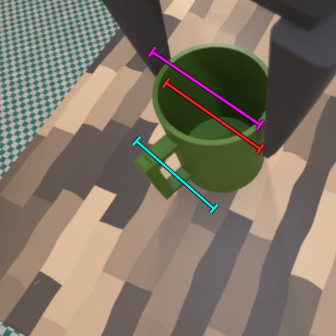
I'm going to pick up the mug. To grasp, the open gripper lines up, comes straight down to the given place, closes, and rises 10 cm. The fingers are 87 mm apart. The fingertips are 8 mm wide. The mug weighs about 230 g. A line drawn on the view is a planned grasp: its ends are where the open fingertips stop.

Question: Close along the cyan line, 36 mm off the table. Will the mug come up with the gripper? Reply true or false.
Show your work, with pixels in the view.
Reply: Open fingertips: (136, 141) and (213, 208)
Way in: clear.
The fingers overlap it by 46 mm from their tips.
Width at the pads: 10 mm
Once gripped, the pads press on it head-on.
Weight: about 230 g
Center of mass: (214, 136), 44 mm horizontally from the middle of where it's gripped
The pads can hold that.
Answer: true
